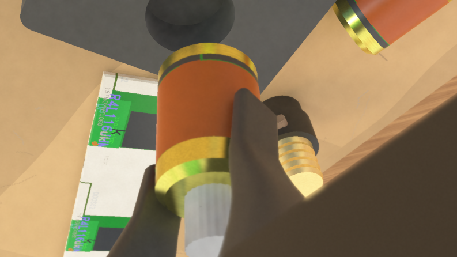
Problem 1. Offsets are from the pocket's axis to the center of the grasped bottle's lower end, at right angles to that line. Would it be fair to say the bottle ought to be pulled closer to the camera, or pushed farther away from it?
pushed
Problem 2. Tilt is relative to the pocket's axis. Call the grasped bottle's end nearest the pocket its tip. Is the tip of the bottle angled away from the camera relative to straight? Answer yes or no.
no
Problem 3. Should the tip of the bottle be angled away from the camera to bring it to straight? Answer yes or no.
yes
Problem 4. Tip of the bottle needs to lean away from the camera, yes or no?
Yes
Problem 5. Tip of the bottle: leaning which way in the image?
Right
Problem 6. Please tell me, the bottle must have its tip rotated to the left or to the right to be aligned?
To the left.
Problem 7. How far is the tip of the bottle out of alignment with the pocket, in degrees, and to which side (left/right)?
7 degrees, right
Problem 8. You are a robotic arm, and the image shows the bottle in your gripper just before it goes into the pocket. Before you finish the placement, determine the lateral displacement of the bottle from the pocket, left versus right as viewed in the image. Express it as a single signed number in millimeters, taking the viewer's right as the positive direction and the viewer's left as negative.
+1 mm
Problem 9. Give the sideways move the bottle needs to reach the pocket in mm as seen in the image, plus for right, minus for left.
-1 mm
